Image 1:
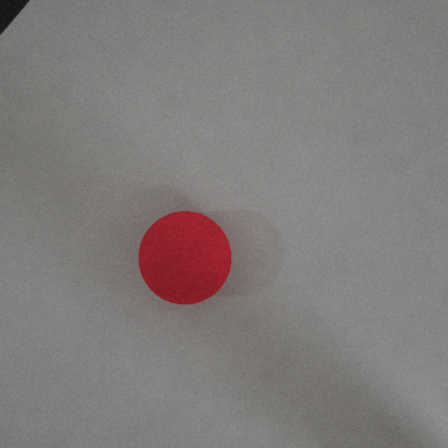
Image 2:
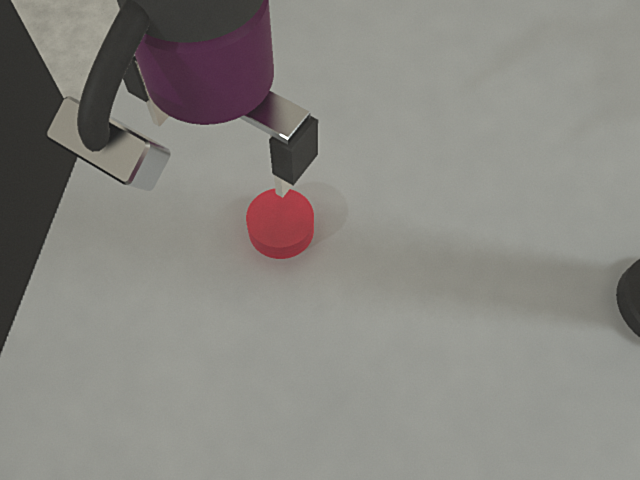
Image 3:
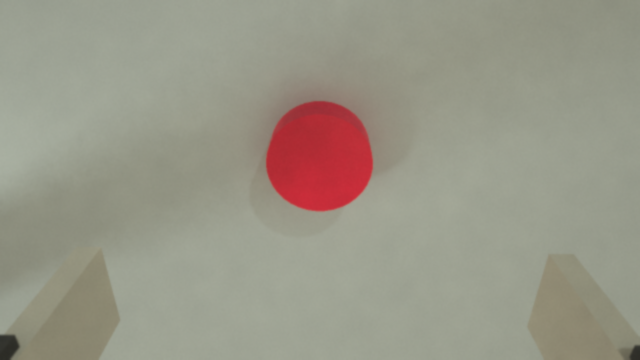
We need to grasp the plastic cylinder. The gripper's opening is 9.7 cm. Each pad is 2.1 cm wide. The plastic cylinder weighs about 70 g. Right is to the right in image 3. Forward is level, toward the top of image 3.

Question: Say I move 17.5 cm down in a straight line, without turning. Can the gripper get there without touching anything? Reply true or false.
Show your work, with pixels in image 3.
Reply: Path of the gripper's tip: (323, 286) to (326, 81)
Height above the table: 18.5 cm to 1.0 cm
Nothing is in the way.
Answer: true
